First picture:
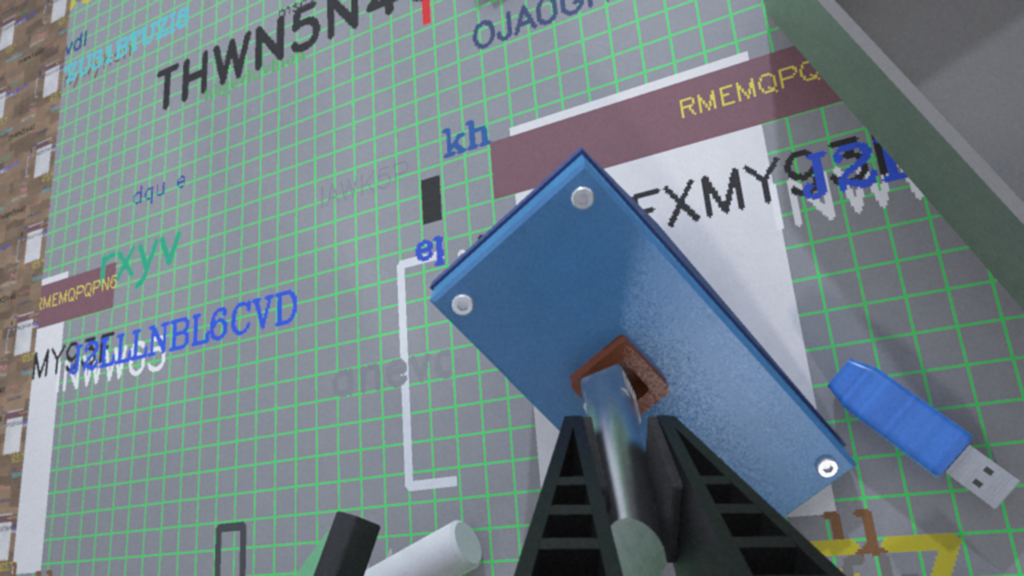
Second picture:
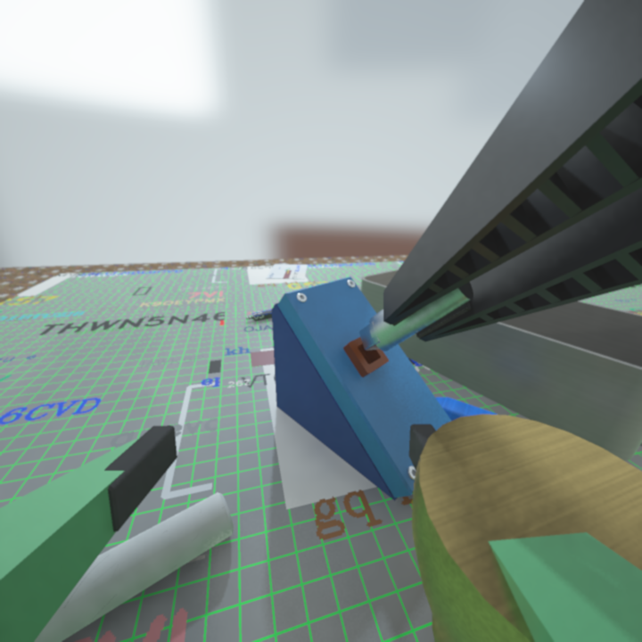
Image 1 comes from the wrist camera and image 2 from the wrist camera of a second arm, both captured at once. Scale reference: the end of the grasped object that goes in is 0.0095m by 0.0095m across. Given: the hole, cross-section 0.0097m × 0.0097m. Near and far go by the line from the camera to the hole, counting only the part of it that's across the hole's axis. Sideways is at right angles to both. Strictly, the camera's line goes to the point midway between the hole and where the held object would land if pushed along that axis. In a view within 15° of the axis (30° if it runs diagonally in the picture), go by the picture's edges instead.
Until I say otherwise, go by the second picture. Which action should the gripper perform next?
Swing the grasped object's back end 4.1 deg toward the top of the picture and 4.5 deg away from the viewer, pivoting on its tip. Twist it 16.7 deg anticlockwise, as seen from its back end. Move the grasped object 4.1 mm toward the bottom of the picture. Then guide it straight in.
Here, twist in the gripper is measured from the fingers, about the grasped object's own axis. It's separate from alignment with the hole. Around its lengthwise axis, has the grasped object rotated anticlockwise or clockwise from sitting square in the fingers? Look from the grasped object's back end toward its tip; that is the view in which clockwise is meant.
anticlockwise
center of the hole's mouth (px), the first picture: (620,388)
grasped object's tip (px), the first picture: (607,387)
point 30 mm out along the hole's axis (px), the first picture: (637,456)
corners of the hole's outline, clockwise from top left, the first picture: (589,386), (622,359), (651,389), (618,416)
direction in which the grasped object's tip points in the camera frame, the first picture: [0.02, -0.40, 0.92]
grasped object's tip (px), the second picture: (369,339)
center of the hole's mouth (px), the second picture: (369,352)
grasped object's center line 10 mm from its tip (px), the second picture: (383,330)
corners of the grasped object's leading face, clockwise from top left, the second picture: (358,331), (374,330), (380,348), (364,350)
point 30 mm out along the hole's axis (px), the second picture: (414,317)
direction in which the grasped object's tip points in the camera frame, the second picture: [-0.47, 0.42, 0.78]
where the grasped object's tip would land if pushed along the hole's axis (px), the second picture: (363,345)
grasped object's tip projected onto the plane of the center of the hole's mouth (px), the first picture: (605,378)
